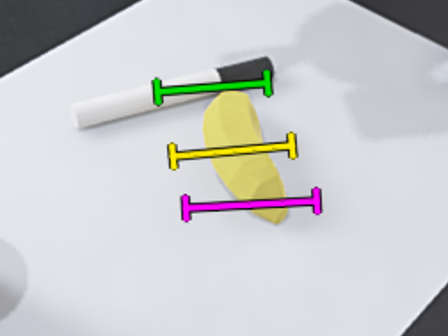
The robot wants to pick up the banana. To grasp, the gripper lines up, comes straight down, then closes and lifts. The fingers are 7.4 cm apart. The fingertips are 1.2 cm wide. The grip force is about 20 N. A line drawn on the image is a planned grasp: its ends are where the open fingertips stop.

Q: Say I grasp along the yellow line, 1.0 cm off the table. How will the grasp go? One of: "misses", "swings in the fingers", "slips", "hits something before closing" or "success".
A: success
